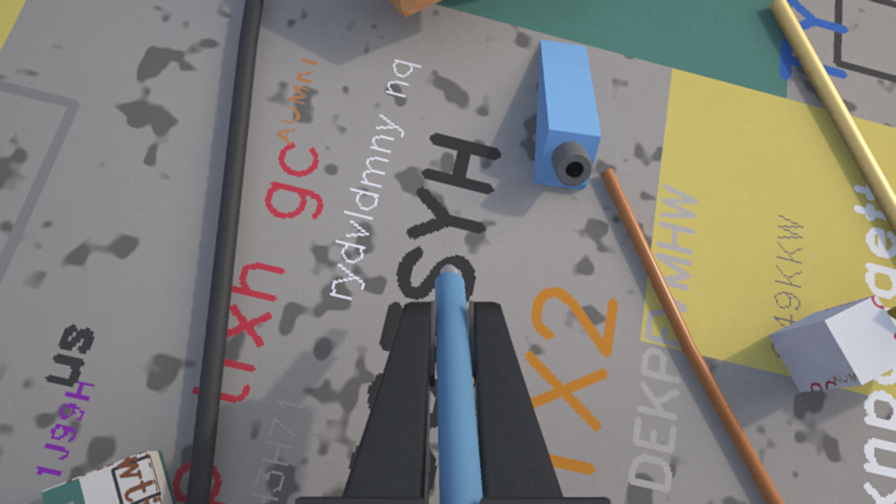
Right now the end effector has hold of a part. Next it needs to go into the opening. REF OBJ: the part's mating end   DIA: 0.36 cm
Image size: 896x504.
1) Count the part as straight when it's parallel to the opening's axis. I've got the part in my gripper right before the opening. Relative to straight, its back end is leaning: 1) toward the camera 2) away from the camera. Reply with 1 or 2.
2
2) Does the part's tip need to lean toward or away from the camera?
It needs to lean away from the camera.
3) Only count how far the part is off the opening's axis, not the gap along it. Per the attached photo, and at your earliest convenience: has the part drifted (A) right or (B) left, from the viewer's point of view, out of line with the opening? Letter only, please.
B
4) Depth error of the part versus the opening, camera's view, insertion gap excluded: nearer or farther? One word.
farther
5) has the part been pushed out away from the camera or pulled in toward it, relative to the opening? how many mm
pushed out away from the camera, 2 mm
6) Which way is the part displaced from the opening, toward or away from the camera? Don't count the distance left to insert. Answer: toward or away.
away
